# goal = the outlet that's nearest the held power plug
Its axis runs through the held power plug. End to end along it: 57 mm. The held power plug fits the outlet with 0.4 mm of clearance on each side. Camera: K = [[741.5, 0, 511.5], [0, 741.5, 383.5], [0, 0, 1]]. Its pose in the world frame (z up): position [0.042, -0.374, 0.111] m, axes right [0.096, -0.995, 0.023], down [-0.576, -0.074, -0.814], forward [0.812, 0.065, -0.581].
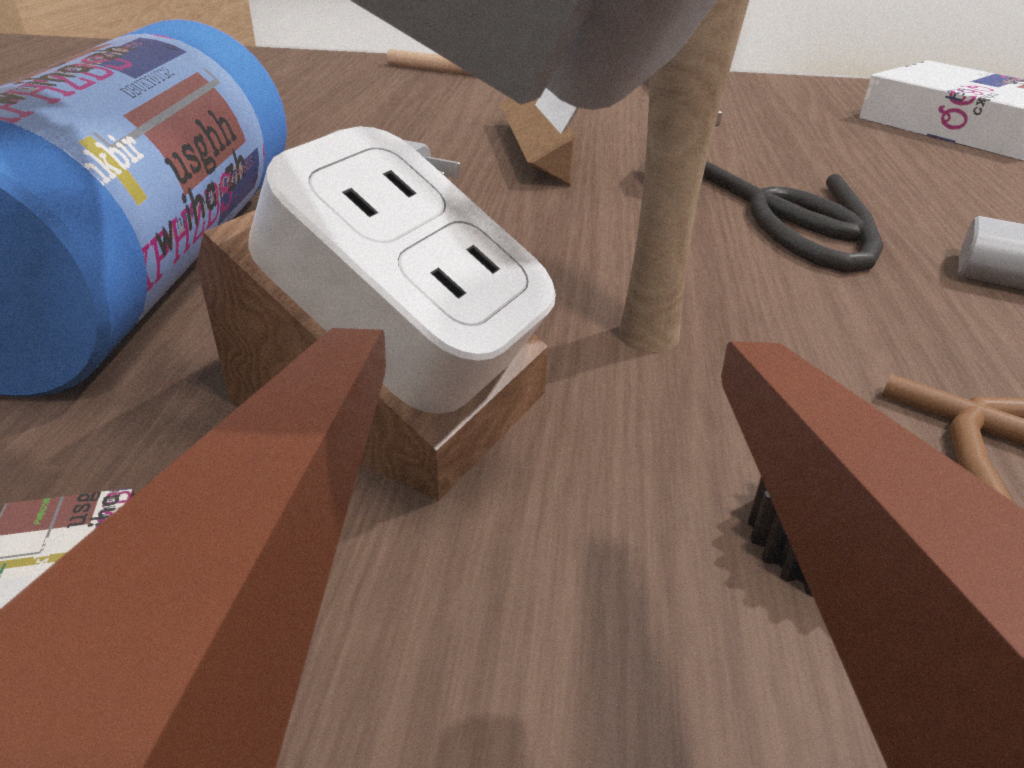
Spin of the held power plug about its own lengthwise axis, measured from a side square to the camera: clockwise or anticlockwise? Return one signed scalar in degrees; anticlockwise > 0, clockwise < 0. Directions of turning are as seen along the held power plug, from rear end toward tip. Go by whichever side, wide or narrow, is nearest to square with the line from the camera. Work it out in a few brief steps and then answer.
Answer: Across its tip, its midline runs from x=564, y=82 to x=589, y=110
Square to the camera, that would run from x=561, y=86 to x=593, y=106
So it's rolled about 19° clockwise
Answer: -19
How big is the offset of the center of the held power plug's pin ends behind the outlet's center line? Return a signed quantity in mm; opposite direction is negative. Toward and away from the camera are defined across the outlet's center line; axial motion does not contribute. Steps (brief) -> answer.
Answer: Tip at x=577, y=96, outlet at x=466, y=270
Gap along the axis ≈ 42.3 mm
Pushed straight in, it lands at x=474, y=265
Its miss has a component of 9.3 px away from the viewer
Scale that way ≈ 3.1 px/mm
Offset = 9.3 / 3.1 = 3.0 mm
Answer: 3.0
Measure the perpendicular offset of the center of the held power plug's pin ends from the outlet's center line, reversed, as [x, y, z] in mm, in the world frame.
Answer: [-2.8, 1.4, 0.0]
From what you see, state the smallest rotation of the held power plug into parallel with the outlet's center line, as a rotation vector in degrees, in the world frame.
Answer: [5, 27, 15]
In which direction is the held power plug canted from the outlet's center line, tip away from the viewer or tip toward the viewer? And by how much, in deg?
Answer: Away, 31°
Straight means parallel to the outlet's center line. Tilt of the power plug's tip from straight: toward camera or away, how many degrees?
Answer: Away, 31°
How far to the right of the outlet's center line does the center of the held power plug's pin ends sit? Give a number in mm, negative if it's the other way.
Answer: 0.9
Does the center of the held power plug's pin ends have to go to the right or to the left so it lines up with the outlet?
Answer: Left
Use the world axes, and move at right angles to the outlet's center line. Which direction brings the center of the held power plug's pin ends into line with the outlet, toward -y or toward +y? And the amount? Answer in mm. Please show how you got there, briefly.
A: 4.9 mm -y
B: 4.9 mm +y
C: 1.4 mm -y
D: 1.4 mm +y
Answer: Move to the right ≈ -0.9 mm, along [-0.11, -0.87, -0.47]
Move away from the viewer ≈ -3.0 mm, along [0.97, -0.20, 0.14]
y: -0.9 × -0.87 + -3.0 × -0.2 = 1.4 mm
Answer: D
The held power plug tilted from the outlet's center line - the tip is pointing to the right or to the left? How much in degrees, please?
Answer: Right, 1°
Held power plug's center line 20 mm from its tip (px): x=618, y=23
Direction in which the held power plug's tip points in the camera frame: [-0.21, 0.14, 0.97]
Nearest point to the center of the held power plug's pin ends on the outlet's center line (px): x=568, y=100
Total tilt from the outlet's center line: 32°
